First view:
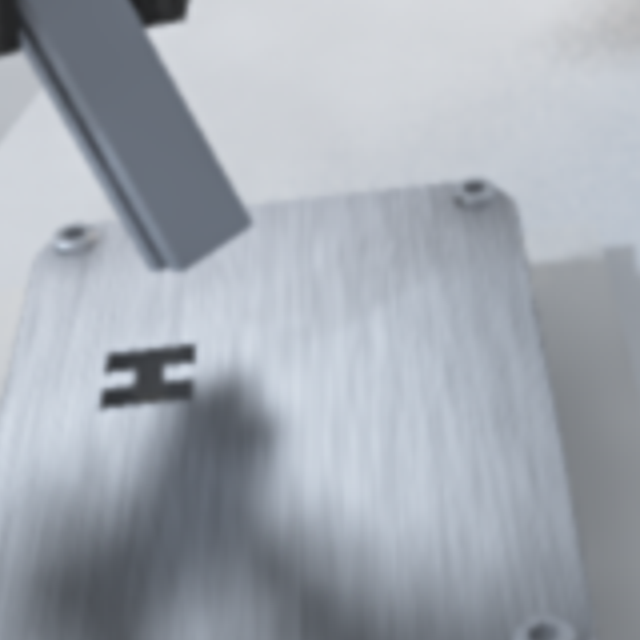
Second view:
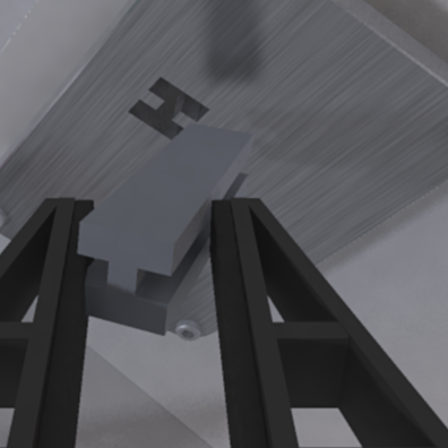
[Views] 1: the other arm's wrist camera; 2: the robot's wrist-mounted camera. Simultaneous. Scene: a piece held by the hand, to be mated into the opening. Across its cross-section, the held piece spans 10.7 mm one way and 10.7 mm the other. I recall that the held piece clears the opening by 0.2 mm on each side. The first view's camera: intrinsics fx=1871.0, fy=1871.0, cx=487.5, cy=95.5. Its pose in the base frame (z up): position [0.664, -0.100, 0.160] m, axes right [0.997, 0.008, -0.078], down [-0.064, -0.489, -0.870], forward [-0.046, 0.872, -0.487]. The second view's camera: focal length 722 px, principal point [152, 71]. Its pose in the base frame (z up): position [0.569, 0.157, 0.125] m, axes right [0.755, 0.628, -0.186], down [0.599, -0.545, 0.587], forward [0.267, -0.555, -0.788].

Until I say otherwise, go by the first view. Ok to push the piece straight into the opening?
Not yet. Swing the piece's rear end 18.0° to the right and 20.3° nearer to the camera, pivoting on its tip. Twist it 35.2° clockwise, as seen from its rear end. Shift the piece 9 mm to the left and 6 mm nearer to the camera. Then guide it straight in.
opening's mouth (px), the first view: [148, 375]
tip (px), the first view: [201, 248]
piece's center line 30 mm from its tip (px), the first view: [78, 31]
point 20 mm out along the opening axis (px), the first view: [120, 237]
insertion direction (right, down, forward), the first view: [0.08, 0.87, 0.49]
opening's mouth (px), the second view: [168, 110]
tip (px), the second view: [218, 158]
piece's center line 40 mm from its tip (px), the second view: [141, 254]
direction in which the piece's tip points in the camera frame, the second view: [0.31, -0.16, 0.94]
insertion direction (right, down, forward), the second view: [0.19, -0.59, 0.79]
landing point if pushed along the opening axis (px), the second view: [226, 111]
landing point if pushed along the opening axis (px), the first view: [217, 332]
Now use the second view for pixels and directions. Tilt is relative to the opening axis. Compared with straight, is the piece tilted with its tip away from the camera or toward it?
It's tilted with its tip away from the camera.
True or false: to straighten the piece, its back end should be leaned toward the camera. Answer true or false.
false
